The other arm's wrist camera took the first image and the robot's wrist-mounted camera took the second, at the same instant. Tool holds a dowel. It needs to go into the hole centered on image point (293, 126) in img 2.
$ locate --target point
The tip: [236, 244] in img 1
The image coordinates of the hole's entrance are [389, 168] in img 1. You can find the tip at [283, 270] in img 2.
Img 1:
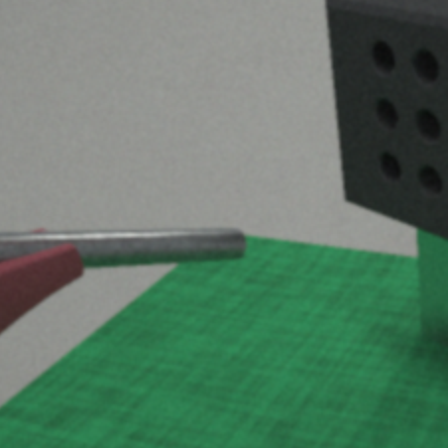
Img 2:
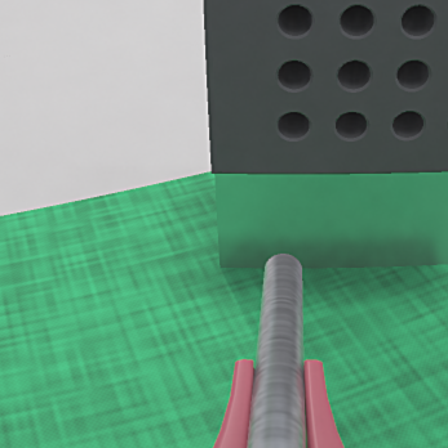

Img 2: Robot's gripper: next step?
Tilt the dowel's tail end 19.6 deg away from the viewer, pivoting on its tip. Shift the dowel 2.6 mm to the right and 4.2 mm toward the viewer. Then push it straight in.
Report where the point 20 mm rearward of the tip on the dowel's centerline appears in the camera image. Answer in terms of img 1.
[150, 247]
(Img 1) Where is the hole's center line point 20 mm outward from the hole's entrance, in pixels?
[328, 193]
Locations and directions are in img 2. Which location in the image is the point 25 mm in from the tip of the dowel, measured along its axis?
[280, 333]
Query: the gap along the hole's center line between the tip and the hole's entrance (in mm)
44.5
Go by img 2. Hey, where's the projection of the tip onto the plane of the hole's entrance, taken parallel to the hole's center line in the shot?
[282, 141]
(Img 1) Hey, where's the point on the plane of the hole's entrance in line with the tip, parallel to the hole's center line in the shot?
[383, 181]
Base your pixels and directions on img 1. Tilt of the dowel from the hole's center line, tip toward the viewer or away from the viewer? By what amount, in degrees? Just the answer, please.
8.8 deg away
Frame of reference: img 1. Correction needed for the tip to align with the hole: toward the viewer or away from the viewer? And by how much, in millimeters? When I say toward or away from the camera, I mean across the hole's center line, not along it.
4.3 mm toward
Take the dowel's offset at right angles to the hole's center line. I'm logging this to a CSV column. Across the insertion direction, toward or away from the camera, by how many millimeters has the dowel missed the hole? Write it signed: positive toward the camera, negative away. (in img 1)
-4.3
